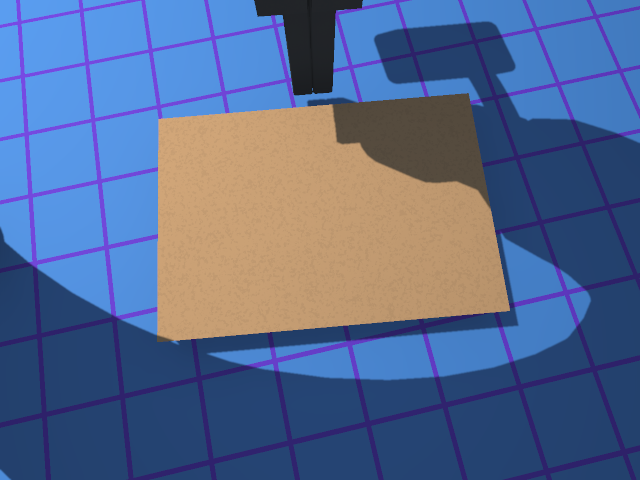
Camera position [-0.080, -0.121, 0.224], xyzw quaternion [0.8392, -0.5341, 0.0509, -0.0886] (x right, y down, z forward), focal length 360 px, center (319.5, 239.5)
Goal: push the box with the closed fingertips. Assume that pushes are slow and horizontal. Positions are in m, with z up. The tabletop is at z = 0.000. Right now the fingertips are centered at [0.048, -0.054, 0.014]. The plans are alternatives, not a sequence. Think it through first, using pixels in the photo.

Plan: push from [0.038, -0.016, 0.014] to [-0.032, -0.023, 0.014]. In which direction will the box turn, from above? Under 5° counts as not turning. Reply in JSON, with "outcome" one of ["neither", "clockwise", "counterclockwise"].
Center of mass: [323, 214]
Path: [253, 79] to [212, 174]
Looking along the push, its line passes 0.073 m right of the center of mass.
Pushing on the right turns it counterclockwise.
Answer: {"outcome": "counterclockwise"}

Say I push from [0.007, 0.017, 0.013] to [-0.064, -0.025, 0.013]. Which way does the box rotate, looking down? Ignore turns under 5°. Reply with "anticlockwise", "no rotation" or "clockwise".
Center of mass: [323, 214]
Path: [188, 100] to [190, 222]
Looking along the push, its line passes 0.081 m right of the center of mass.
Pushing on the right turns it counterclockwise.
Answer: anticlockwise

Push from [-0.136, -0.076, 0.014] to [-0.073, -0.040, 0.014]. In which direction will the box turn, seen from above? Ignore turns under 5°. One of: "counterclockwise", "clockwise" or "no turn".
Center of mass: [323, 214]
Path: [206, 372] to [203, 244]
Looking along the push, its line passes 0.073 m left of the center of mass.
Pushing on the left turns it clockwise.
Answer: clockwise

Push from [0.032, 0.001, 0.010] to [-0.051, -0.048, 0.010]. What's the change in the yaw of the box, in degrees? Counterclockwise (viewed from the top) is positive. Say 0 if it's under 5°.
Center of mass: [323, 214]
Path: [229, 81] to [234, 219]
Looking along the push, its line passes 0.055 m right of the center of mass.
Pushing on the right turns it counterclockwise.
Answer: 26
